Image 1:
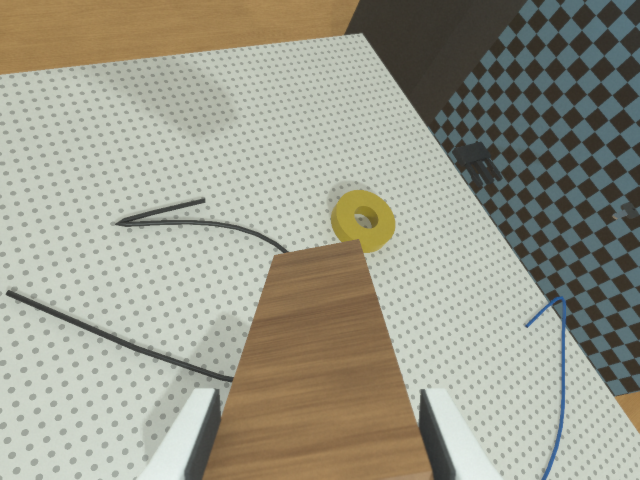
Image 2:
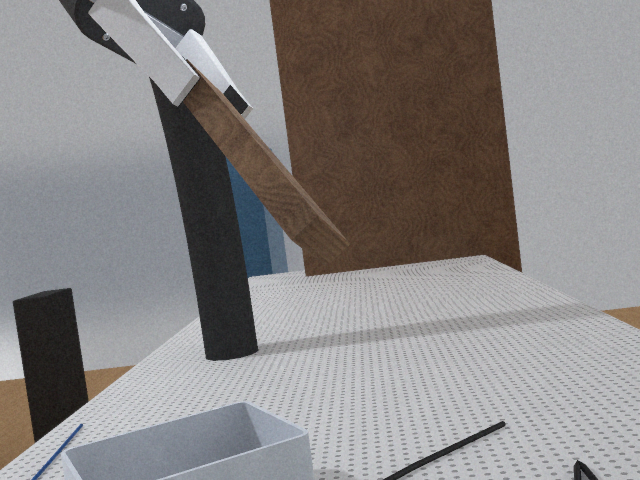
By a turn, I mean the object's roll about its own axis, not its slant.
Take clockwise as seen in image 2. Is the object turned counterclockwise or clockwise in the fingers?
clockwise
